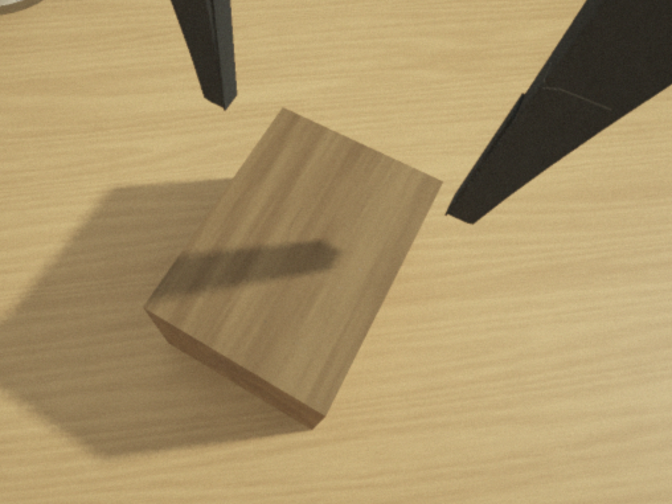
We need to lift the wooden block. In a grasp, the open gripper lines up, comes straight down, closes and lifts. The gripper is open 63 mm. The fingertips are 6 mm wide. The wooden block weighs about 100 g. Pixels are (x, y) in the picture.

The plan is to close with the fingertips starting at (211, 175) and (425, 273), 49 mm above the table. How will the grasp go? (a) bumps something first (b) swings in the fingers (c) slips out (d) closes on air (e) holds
d
